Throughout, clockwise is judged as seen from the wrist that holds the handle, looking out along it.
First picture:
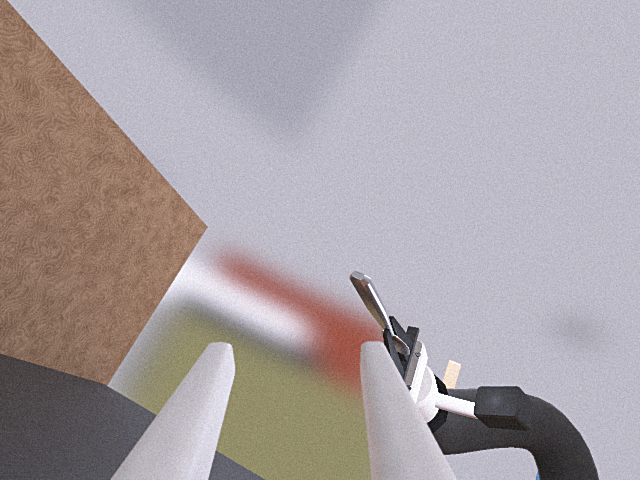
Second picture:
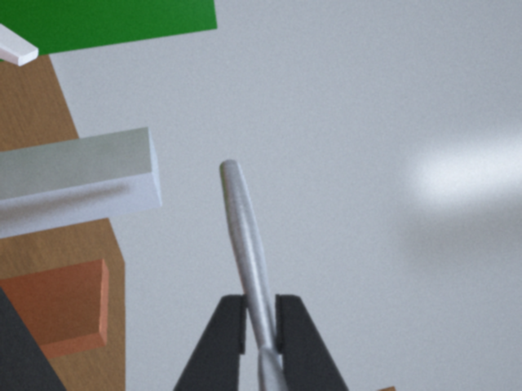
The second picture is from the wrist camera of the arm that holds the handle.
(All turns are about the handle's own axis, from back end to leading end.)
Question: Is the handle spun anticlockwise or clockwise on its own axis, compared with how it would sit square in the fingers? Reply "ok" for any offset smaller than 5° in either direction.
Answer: Anticlockwise
